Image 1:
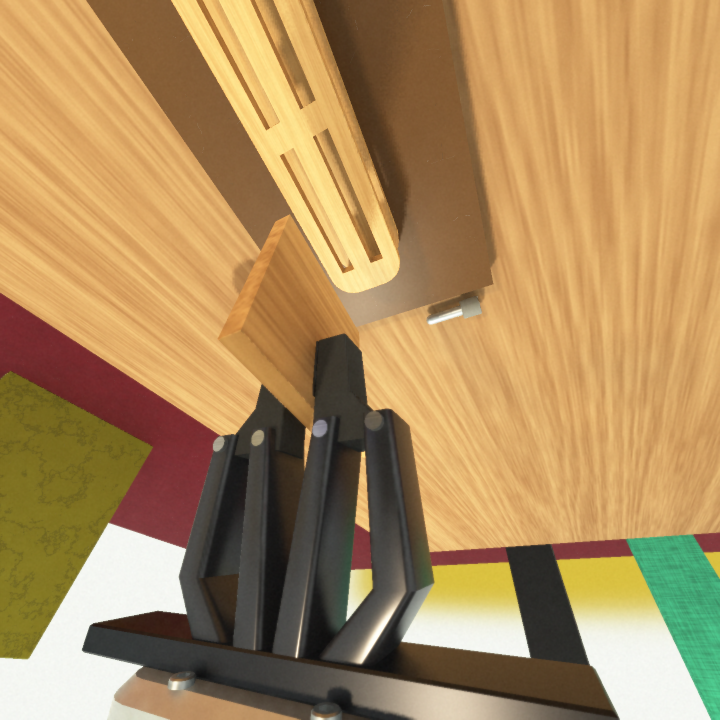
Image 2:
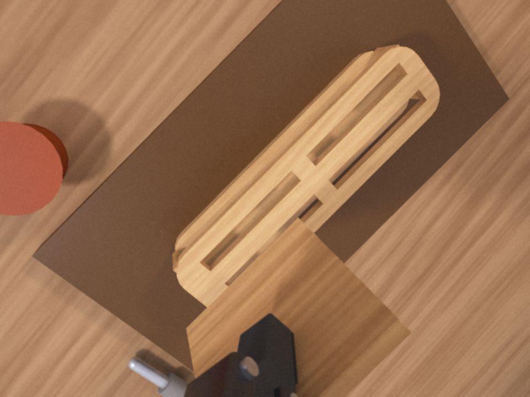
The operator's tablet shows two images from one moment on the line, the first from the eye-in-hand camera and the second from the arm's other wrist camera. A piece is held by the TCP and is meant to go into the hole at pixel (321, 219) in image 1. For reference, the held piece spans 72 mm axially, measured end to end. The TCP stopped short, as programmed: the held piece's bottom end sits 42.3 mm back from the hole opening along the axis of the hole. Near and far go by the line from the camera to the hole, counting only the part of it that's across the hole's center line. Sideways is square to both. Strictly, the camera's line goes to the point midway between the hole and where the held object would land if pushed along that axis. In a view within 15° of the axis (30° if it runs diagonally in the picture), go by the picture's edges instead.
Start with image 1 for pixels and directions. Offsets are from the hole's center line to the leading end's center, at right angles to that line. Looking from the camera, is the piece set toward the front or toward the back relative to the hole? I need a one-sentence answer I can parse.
It is set toward the back.
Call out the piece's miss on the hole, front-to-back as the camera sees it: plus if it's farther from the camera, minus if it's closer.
+9.3 mm
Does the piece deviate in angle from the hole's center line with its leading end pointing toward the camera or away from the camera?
Away
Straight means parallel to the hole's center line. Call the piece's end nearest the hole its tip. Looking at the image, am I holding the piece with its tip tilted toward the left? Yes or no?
Yes
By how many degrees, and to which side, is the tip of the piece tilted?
4° to the left
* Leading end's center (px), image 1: (323, 284)
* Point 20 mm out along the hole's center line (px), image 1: (314, 235)
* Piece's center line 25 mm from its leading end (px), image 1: (318, 316)
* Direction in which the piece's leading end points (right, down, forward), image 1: [-0.01, -0.69, 0.72]
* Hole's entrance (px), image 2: (250, 221)
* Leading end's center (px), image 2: (247, 277)
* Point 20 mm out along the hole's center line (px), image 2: (258, 234)
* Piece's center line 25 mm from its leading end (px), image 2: (263, 311)
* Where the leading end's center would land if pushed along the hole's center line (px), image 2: (231, 241)
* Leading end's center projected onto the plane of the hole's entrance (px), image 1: (334, 242)
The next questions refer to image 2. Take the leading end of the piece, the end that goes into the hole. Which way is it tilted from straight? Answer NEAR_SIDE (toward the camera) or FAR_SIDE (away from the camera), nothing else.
NEAR_SIDE
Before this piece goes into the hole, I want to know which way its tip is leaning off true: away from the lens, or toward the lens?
Toward the lens
